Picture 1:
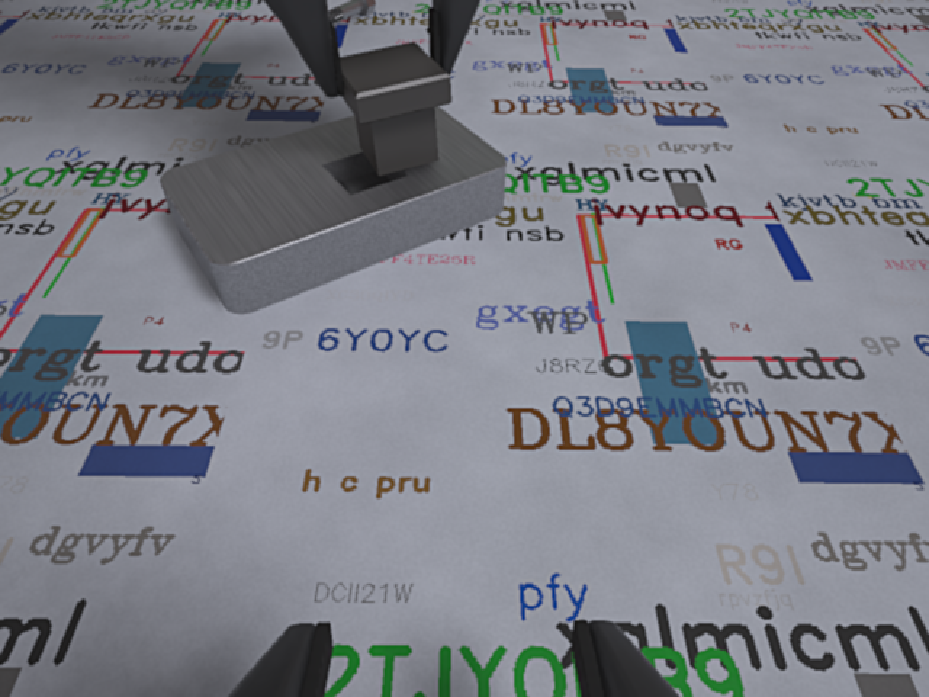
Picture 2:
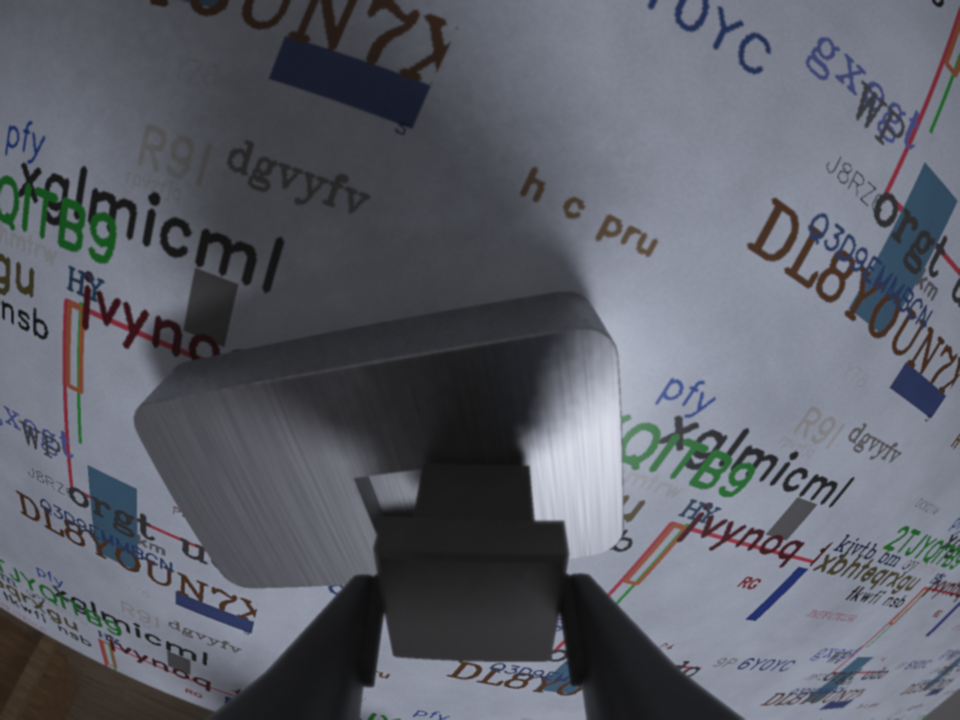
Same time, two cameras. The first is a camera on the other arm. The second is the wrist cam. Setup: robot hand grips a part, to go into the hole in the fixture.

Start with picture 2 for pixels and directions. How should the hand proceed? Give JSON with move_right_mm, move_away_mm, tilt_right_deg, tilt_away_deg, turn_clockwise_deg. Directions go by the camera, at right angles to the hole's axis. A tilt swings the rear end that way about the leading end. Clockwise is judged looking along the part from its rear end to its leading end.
{"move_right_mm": -14.3, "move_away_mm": 4.2, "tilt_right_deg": 3, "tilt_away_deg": 2, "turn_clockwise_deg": -10}
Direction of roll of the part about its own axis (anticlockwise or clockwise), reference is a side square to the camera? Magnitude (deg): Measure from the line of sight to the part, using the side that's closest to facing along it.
Anticlockwise, 1.9°
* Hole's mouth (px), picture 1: [364, 170]
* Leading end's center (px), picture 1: [398, 153]
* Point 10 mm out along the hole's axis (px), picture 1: [361, 145]
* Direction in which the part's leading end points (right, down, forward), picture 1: [0.04, 0.69, 0.72]
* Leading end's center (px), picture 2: [476, 505]
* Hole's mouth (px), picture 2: [415, 509]
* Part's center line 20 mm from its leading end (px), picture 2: [473, 568]
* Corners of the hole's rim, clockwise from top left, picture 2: [353, 478], [453, 464], [472, 537], [382, 547]
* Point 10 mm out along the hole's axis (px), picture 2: [411, 539]
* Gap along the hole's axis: 1.9 mm
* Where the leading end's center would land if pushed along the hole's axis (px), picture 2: [476, 499]
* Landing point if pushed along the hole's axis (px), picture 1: [398, 158]
